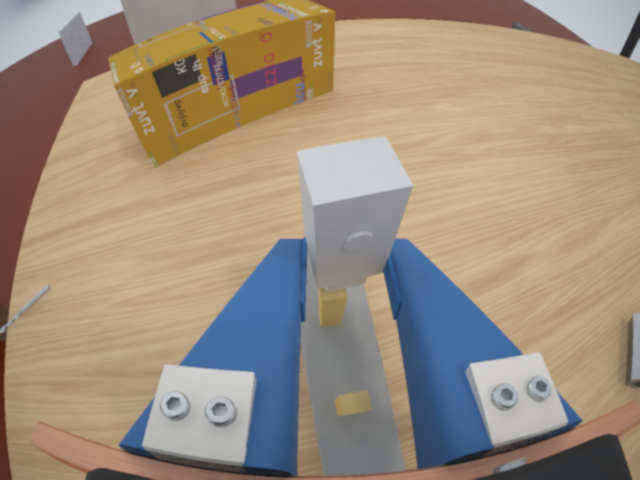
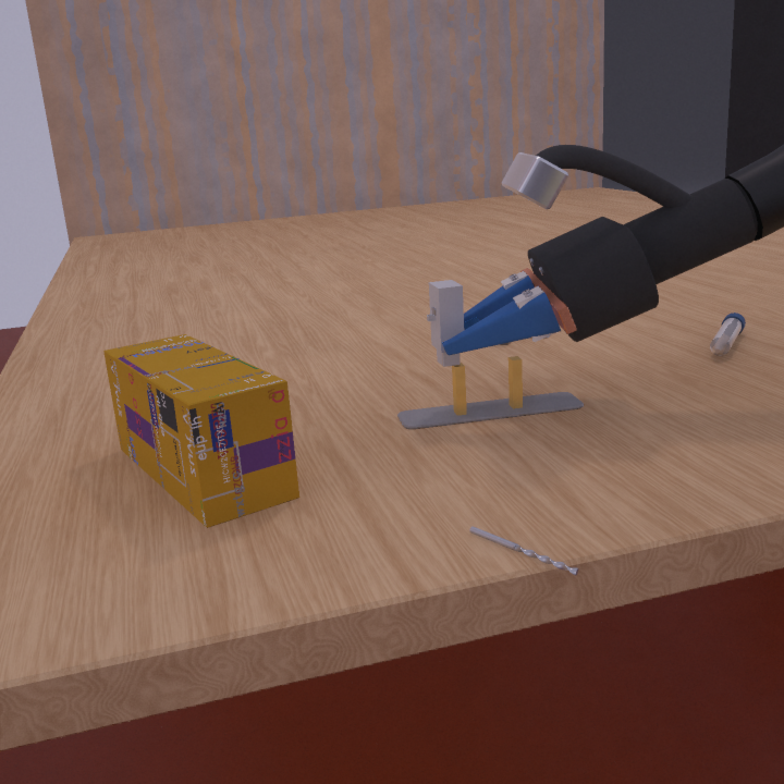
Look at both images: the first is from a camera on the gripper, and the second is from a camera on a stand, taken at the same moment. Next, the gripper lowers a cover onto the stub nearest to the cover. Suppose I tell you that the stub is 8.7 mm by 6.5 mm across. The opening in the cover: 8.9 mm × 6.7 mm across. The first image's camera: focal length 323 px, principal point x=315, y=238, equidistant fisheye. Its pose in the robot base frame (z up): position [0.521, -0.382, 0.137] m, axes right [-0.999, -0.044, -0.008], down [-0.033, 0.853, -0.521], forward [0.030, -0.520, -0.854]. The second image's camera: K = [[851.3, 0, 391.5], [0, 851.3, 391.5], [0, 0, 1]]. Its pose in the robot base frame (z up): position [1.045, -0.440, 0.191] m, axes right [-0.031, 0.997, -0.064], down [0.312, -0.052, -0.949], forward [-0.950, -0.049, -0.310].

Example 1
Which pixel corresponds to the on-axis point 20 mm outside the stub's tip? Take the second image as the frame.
x=457, y=334
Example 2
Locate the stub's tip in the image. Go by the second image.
x=458, y=364
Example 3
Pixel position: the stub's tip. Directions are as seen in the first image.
x=333, y=290
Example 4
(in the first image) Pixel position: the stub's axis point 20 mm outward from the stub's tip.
x=335, y=263
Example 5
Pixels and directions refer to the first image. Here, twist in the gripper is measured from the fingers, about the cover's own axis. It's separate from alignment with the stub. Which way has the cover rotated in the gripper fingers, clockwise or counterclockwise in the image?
Counterclockwise
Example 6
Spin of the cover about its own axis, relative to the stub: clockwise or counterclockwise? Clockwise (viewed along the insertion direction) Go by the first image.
Counterclockwise
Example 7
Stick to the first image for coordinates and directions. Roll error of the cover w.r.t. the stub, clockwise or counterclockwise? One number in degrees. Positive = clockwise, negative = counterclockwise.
-4
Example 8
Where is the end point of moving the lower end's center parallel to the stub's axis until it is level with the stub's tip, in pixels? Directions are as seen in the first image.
x=341, y=274
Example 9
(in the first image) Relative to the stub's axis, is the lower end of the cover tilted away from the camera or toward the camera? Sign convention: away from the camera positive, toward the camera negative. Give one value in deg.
0
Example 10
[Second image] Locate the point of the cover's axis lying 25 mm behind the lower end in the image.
x=447, y=325
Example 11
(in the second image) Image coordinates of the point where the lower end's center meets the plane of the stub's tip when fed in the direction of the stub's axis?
x=448, y=363
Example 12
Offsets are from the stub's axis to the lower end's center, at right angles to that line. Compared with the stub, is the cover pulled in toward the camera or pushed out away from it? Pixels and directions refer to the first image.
Pushed out
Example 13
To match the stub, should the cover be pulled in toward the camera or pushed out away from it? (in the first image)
Pulled in
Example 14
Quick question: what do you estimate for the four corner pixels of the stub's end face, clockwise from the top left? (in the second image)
x=451, y=363, x=461, y=362, x=464, y=365, x=455, y=367
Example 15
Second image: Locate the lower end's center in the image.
x=448, y=363
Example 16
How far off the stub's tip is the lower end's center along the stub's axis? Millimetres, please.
0.6 mm
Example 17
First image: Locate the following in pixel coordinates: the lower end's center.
x=342, y=273
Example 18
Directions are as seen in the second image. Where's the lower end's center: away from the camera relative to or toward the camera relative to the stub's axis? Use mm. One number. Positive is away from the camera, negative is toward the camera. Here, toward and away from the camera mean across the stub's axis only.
2.8
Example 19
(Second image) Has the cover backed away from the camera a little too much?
Yes
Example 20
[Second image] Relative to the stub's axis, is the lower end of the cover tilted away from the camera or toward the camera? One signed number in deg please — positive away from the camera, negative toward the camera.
1
